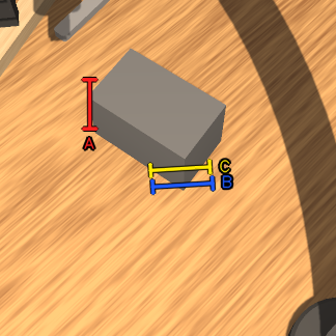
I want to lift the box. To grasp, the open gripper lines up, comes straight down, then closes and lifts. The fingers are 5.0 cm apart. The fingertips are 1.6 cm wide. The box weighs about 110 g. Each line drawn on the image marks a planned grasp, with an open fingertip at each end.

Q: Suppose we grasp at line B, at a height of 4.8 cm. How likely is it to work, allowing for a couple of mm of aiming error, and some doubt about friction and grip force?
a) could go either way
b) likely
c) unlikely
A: c
